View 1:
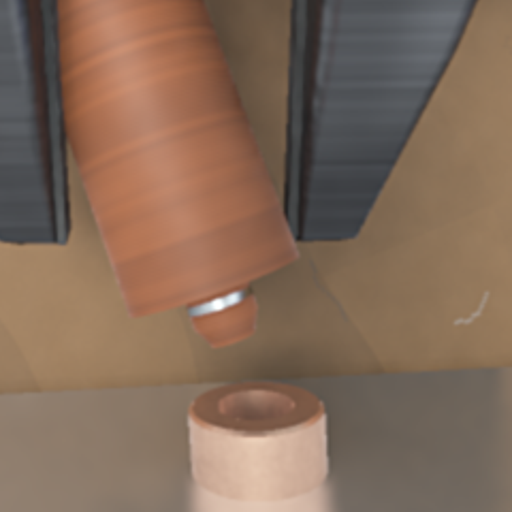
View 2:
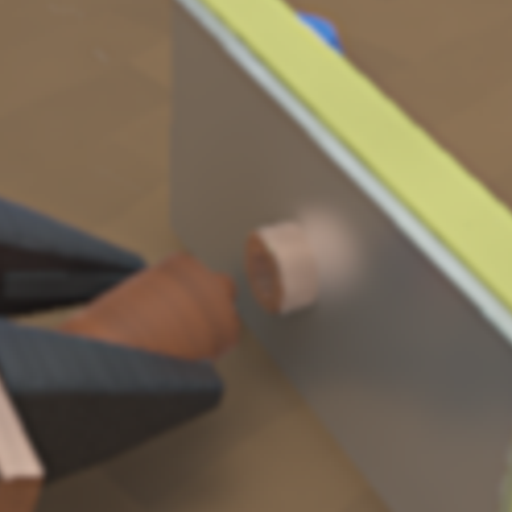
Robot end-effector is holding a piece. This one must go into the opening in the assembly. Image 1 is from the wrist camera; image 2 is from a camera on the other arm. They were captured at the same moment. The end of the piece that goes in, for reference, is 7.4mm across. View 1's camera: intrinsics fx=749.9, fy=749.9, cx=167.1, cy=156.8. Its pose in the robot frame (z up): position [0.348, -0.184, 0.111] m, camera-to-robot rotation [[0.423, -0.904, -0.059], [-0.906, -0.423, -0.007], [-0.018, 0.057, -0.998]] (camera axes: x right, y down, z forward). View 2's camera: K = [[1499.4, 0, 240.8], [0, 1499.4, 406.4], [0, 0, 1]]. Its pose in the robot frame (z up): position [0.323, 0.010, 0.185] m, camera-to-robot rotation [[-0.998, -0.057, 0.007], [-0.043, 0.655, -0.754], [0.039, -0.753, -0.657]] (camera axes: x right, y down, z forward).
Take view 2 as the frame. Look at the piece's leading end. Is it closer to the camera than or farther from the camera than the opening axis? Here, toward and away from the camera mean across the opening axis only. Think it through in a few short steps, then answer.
View 2: leading end at (227, 284), opening at (262, 273)
View 1: leading end at (233, 339), opening at (255, 404)
Let g be the gap along the axis, d the offset away from view 2's camera, and s the offset downward in view 2
s ≈ 0.4 mm
In view 2 it looks 6.3 mm out along the axis: 0.92 g + 0.39 d = 6.3
In view 1 it looks -2.0 mm across the axis (right is positive): 0.72 d - 0.69 s = -2.0
Solving: g = 7.9 mm, d = -2.4 mm
Final answer: Closer

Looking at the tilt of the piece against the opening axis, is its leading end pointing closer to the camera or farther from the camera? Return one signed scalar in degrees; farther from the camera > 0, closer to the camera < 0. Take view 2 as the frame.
8

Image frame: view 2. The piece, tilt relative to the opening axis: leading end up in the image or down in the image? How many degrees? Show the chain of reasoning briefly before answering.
Leading end at (227, 284)
20 mm back along its center line: (139, 343)
If it were straight, that would be at (120, 312)
The difference has a component of 34.7 px down in the image
At about 5.97 px/mm, that's 34.7 / 5.97 = 5.8 mm
Its rear end leans asin(5.8 / 20) = 17° that way, so its leading end points up in the image
Final answer: Up, 17°
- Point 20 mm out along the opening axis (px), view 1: (245, 226)
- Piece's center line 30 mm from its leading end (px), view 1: (141, 84)
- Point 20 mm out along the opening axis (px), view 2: (158, 300)
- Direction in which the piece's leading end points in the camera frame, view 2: [0.73, -0.53, 0.43]
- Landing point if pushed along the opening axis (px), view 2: (268, 274)
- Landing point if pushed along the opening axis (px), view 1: (237, 409)

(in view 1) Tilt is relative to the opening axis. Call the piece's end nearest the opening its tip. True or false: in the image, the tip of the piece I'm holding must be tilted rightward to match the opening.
False
